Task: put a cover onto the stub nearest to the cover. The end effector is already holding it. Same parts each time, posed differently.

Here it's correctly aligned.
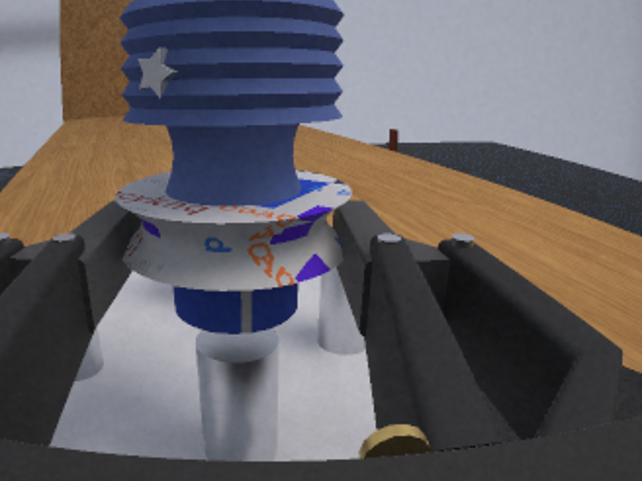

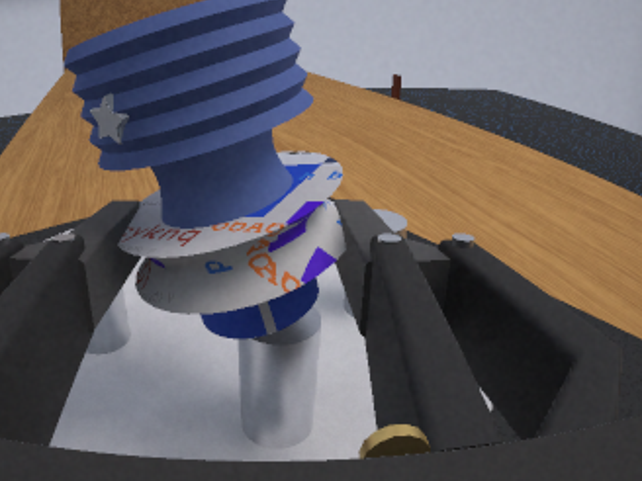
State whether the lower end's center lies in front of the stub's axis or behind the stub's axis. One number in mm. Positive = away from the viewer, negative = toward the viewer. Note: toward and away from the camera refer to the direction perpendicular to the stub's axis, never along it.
1.1
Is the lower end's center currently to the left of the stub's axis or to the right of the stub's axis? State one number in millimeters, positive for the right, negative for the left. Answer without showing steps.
-5.4
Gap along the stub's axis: 5.3 mm

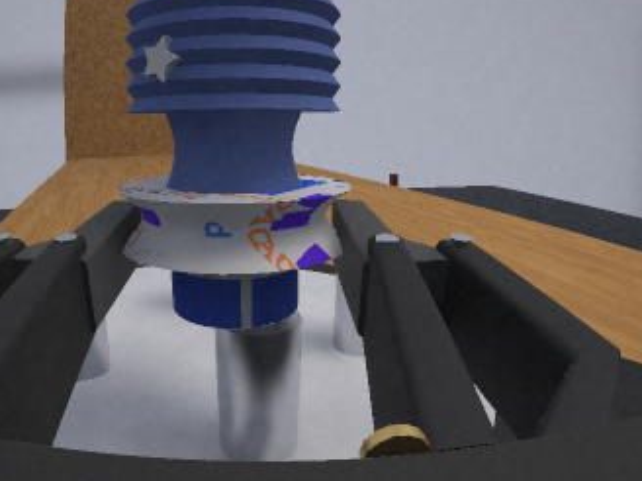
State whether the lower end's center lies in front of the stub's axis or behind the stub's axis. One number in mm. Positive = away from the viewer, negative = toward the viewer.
0.6
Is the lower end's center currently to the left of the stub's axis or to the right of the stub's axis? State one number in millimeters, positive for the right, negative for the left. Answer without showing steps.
-5.9
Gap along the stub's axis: 3.5 mm

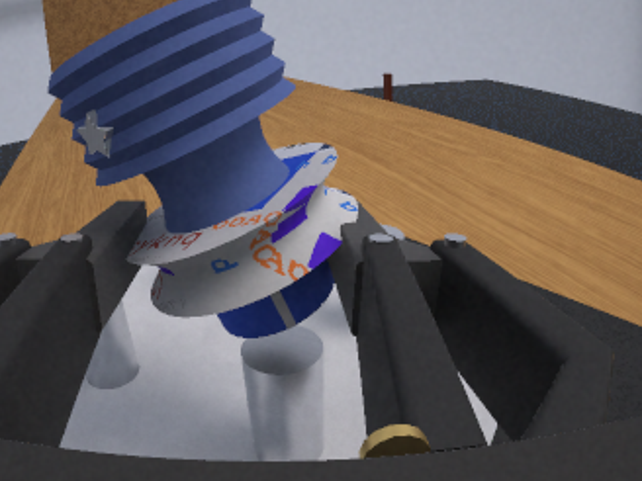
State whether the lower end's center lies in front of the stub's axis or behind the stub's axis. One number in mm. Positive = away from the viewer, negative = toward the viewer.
3.0
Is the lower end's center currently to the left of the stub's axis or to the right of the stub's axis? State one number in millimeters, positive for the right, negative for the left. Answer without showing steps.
-0.1
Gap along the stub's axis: 14.8 mm

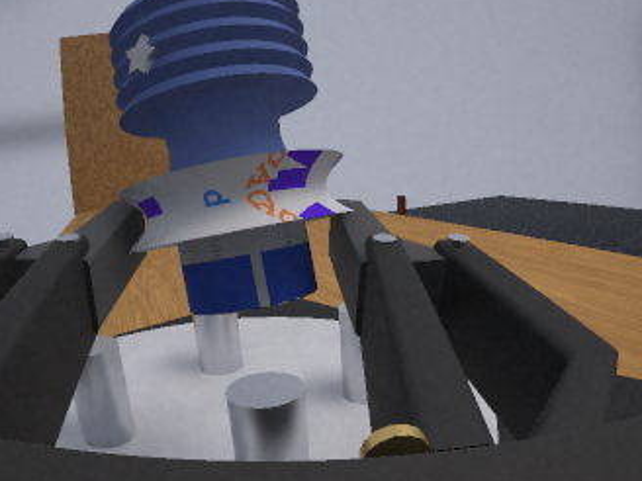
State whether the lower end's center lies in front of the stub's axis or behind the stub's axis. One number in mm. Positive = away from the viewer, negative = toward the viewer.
-10.6
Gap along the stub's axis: 30.6 mm

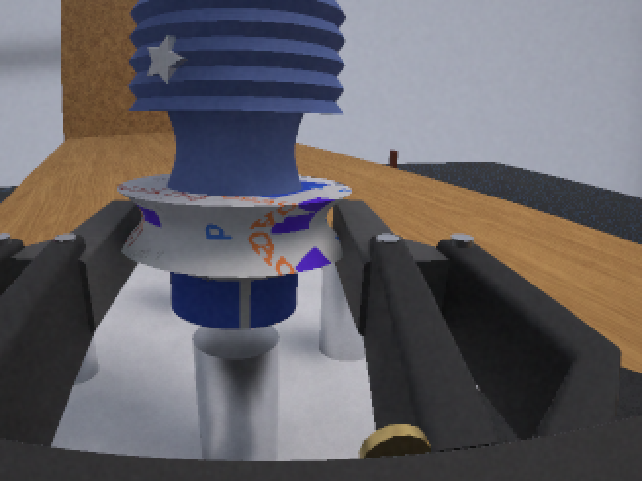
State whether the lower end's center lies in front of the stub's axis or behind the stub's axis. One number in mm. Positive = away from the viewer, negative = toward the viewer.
2.3
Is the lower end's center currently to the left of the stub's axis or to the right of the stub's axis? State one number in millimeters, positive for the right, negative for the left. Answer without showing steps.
-0.3
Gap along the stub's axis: 8.5 mm

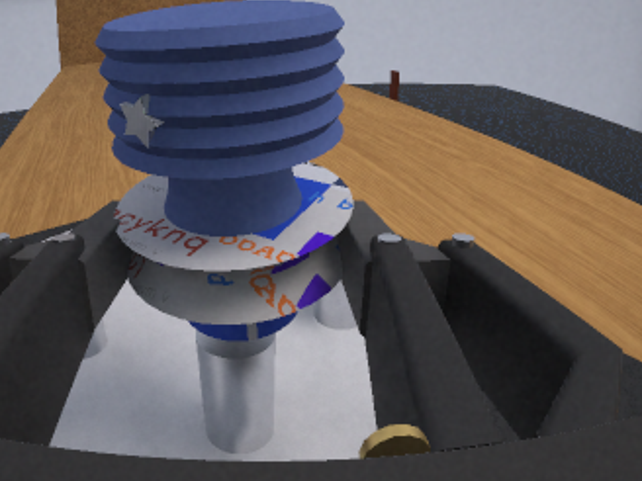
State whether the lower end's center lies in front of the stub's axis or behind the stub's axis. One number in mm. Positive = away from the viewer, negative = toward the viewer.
-0.2
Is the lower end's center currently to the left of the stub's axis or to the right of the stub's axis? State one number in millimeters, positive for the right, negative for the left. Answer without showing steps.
2.1
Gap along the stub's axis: 11.4 mm

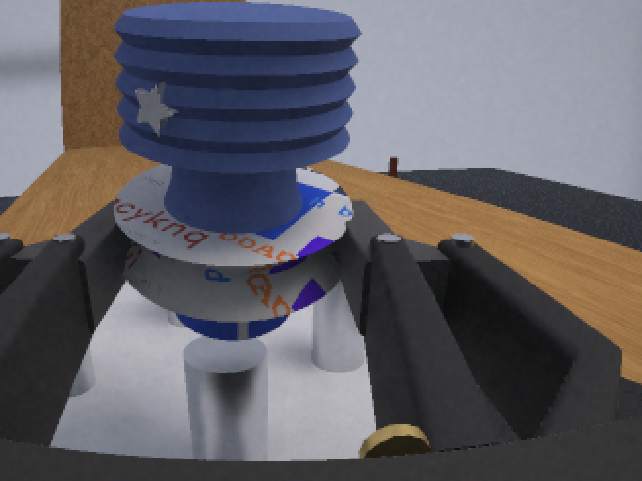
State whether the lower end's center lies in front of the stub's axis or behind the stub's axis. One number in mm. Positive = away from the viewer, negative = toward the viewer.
6.0
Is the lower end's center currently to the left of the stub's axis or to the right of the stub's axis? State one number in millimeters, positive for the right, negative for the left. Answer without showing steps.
2.6
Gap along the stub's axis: 12.5 mm
